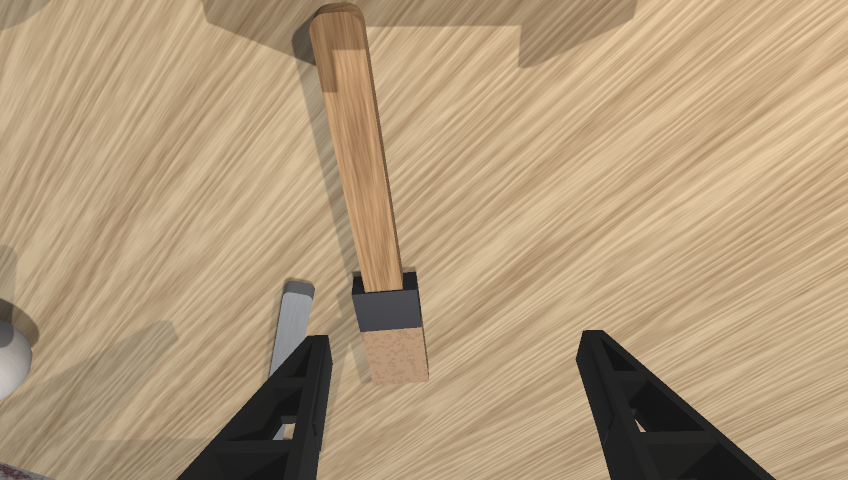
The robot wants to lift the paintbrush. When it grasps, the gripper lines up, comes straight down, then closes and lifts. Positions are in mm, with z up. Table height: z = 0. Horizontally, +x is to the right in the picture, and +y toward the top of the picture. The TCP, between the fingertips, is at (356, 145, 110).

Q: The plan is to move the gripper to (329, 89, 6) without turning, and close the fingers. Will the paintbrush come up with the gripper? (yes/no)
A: yes

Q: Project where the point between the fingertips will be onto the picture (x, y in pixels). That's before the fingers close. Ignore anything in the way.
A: (376, 259)

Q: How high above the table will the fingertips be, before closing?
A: 6 mm

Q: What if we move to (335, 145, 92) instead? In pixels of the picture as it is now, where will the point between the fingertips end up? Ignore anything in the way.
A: (376, 299)
